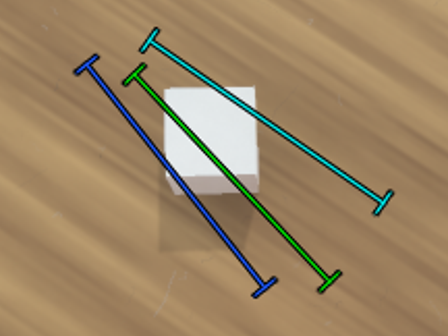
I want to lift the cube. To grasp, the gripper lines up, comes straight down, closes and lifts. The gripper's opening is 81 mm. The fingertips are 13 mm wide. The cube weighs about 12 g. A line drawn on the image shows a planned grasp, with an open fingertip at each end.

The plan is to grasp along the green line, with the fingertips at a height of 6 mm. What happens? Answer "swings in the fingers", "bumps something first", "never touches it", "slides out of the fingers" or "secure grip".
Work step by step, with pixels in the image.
Open fingertips: (134, 74) and (329, 281)
Way in: clear.
The fingers overlap it by 18 mm from their tips.
Width at the pads: 33 mm
Once gripped, the pads press on it head-on.
Weight: about 12 g
Center of mass: (213, 142), 2 mm horizontally from the middle of where it's gripped
The pads can hold that.
Answer: secure grip
